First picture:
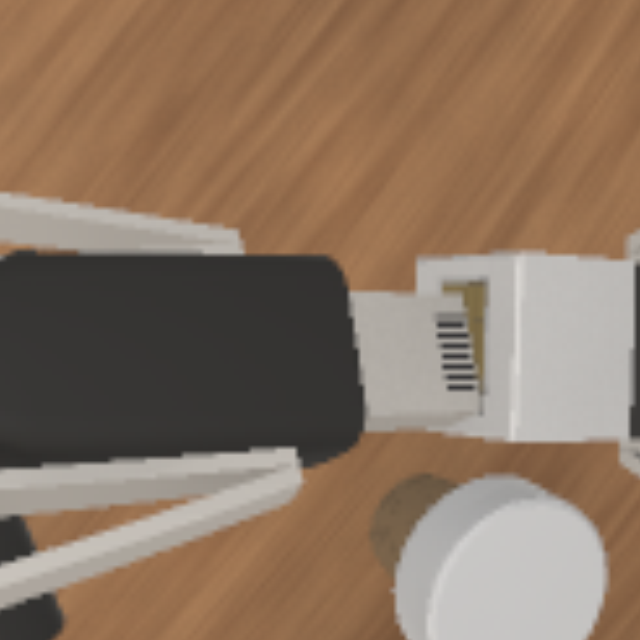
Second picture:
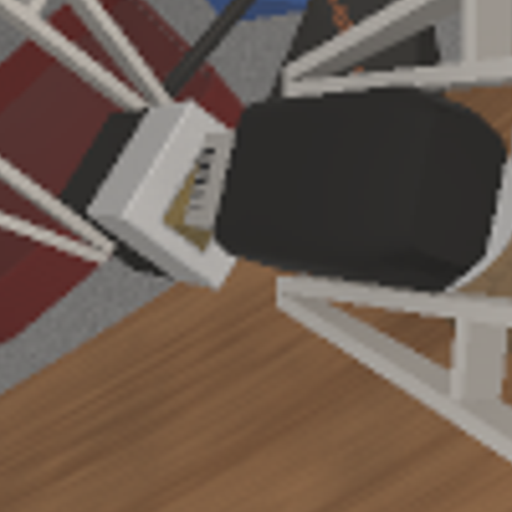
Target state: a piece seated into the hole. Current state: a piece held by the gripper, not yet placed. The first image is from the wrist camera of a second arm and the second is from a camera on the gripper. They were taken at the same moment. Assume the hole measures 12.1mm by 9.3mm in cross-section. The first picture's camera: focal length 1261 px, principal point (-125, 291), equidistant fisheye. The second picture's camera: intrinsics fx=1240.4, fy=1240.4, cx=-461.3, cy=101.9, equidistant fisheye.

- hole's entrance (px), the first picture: (461, 345)
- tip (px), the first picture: (456, 361)
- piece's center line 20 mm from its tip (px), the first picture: (275, 364)
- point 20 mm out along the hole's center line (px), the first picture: (289, 339)
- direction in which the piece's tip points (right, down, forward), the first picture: [0.99, 0.01, 0.14]
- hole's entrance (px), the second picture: (207, 195)
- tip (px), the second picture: (215, 185)
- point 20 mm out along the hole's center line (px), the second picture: (273, 198)
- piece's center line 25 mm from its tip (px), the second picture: (316, 187)
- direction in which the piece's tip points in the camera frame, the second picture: [0.07, 0.05, 1.00]
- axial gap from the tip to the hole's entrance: 1 mm
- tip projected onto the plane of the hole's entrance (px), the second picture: (213, 185)
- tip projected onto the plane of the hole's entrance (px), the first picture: (460, 361)
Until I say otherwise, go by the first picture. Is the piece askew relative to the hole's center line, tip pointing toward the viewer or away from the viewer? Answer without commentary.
toward
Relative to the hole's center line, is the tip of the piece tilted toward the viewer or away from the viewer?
toward
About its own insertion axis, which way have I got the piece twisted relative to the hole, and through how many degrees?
Counterclockwise, through 18 degrees.
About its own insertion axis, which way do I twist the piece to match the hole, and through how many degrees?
Clockwise, through 18 degrees.
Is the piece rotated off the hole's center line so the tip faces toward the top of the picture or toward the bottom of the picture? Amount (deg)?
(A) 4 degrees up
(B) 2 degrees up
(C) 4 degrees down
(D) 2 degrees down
B
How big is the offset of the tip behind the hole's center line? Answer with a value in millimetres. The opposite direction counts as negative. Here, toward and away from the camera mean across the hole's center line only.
0
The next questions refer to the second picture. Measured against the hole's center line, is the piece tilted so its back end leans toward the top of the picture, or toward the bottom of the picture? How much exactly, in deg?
0 degrees
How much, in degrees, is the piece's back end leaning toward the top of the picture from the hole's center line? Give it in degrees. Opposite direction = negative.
0
